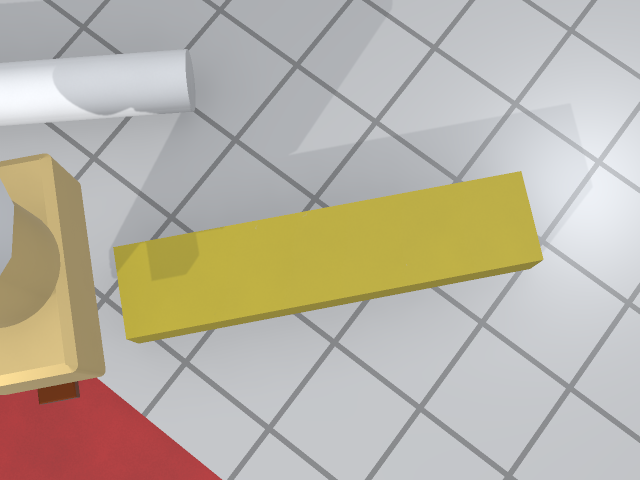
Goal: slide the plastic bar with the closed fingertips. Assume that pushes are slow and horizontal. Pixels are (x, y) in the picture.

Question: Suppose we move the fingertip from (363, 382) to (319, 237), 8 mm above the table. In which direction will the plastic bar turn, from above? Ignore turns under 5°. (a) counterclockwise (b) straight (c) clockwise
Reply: b
